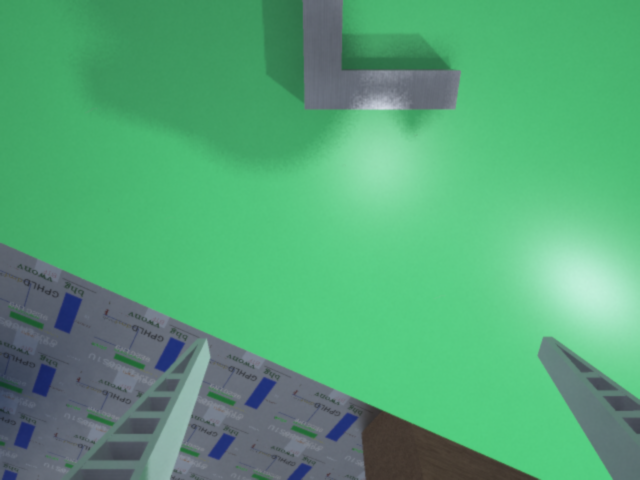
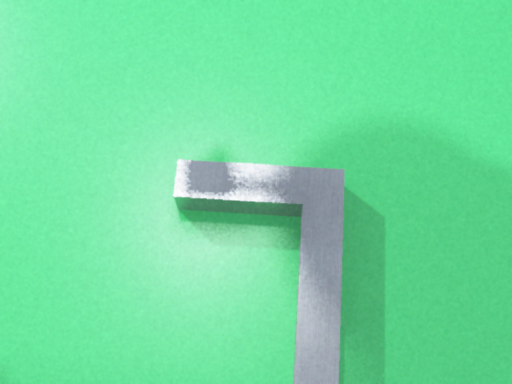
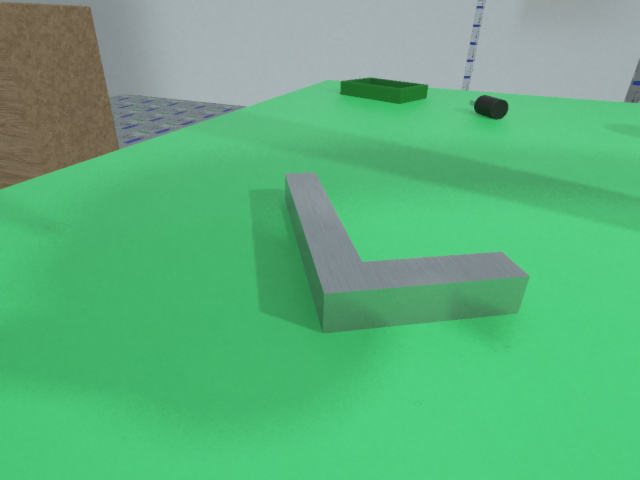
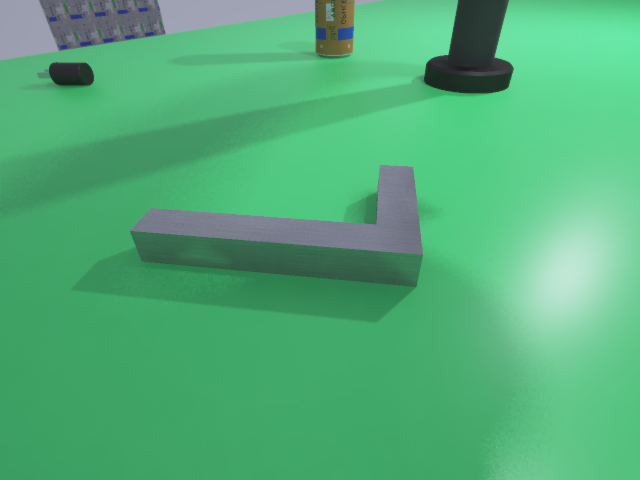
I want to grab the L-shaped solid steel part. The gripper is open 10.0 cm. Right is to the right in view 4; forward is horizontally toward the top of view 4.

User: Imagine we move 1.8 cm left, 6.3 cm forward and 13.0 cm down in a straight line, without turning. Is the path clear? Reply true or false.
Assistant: true
